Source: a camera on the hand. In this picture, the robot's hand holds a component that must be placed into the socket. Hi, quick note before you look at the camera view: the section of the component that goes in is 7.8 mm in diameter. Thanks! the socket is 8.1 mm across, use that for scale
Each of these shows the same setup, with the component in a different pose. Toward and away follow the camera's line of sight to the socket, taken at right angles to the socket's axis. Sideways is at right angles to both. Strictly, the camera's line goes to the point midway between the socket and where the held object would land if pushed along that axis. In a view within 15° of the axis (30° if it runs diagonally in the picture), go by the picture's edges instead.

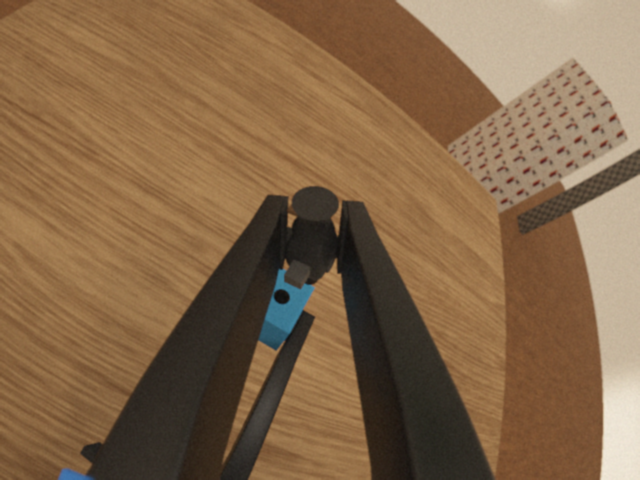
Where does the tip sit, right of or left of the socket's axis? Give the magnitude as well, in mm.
6.8 mm right

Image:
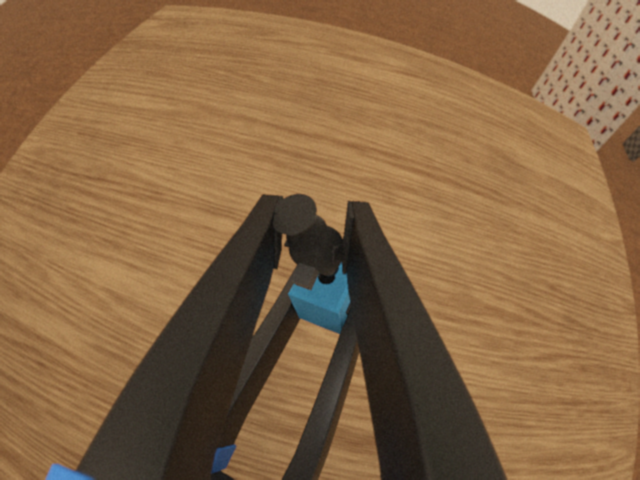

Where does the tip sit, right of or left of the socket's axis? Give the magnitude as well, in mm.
2.5 mm right

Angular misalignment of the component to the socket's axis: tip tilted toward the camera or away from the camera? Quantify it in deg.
6° away

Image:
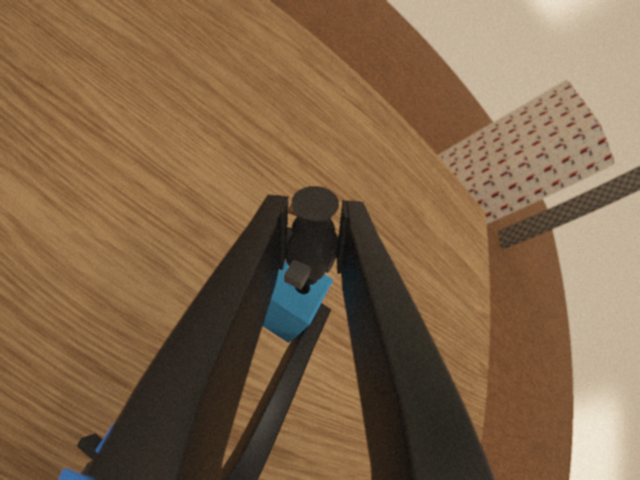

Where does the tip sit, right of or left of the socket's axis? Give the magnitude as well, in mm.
0.0 mm

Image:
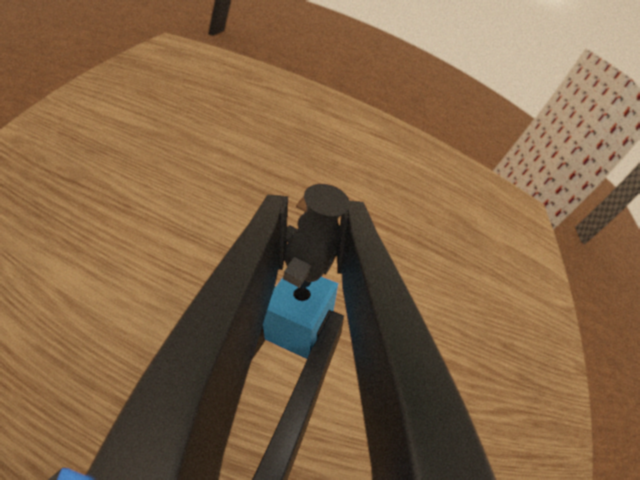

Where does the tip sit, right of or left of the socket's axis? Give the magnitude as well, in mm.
0.0 mm

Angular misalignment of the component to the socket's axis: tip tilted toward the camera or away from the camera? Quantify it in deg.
5° away

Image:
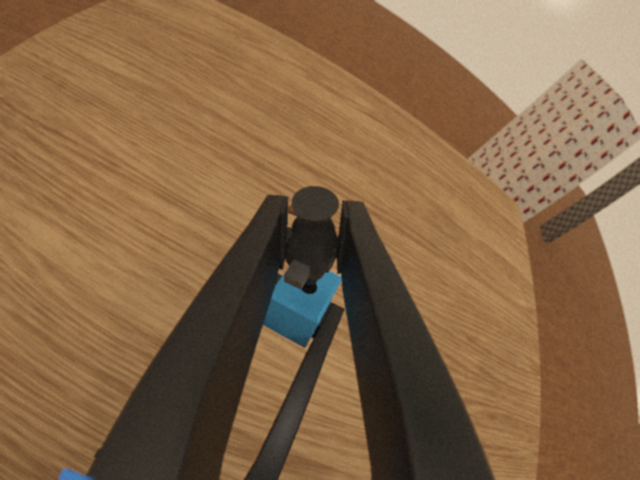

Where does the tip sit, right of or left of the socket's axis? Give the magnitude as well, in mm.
1.0 mm left

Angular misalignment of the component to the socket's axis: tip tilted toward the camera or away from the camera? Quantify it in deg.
6° away

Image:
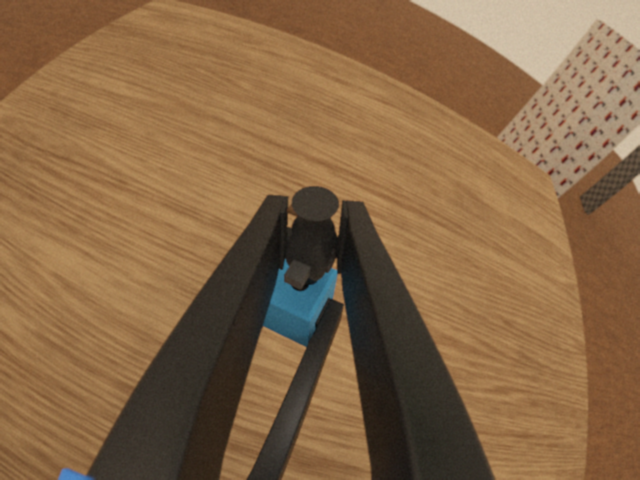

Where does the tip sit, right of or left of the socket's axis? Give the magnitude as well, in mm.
4.1 mm right

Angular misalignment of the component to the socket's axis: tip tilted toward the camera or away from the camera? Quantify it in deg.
3° away
